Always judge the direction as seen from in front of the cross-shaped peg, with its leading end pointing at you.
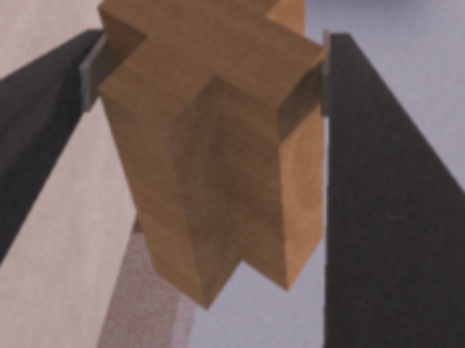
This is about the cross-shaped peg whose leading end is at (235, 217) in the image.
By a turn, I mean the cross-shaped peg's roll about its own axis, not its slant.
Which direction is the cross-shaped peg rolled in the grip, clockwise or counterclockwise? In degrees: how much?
Counterclockwise, 31°

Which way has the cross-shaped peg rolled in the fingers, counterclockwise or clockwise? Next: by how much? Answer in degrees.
Counterclockwise, 31°
